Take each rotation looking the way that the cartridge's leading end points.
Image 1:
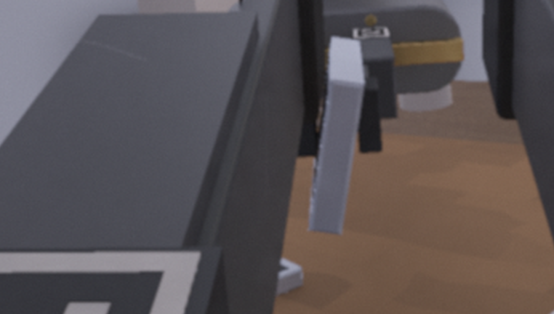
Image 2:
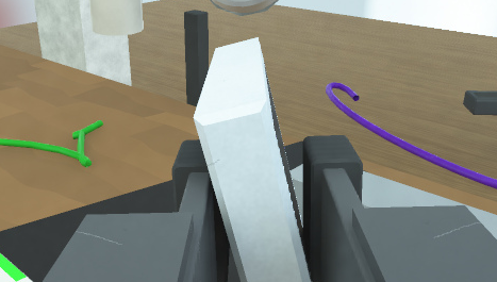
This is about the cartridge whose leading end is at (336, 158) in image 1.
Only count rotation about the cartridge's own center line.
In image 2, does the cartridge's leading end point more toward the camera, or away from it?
Away
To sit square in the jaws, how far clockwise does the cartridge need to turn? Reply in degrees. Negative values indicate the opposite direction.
12.1
